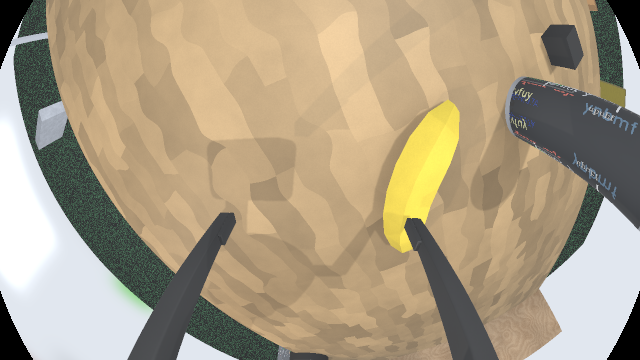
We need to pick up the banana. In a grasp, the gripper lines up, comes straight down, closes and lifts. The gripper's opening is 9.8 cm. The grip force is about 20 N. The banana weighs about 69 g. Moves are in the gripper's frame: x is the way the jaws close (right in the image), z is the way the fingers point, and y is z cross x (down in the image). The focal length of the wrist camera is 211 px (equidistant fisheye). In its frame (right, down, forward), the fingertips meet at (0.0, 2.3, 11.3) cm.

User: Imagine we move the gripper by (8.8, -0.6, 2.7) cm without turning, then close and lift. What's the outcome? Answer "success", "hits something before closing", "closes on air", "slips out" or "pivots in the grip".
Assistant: success

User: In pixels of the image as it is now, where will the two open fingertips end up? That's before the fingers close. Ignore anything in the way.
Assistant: (380, 189) and (489, 191)

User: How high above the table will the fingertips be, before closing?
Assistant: 1.1 cm

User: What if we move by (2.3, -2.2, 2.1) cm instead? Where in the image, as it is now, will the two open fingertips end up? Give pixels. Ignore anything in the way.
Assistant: (277, 166) and (434, 172)

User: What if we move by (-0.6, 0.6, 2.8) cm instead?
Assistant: (242, 198) and (383, 203)

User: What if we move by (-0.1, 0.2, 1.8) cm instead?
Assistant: (244, 201) and (395, 206)

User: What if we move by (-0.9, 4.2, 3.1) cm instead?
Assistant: (248, 232) and (369, 237)

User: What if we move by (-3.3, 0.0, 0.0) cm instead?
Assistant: (189, 212) and (349, 222)

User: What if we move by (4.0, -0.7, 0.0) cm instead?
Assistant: (303, 211) and (463, 211)

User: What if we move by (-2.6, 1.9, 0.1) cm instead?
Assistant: (207, 234) and (357, 244)

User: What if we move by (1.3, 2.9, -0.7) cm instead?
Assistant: (261, 262) and (414, 263)
